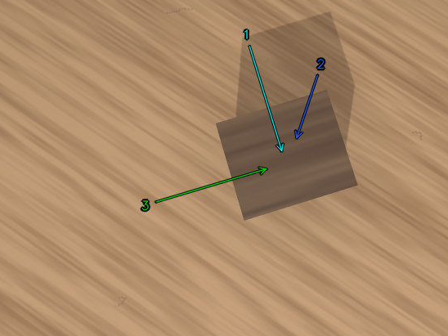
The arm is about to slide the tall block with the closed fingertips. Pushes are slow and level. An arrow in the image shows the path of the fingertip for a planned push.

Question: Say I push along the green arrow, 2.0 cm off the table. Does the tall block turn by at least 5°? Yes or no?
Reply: No
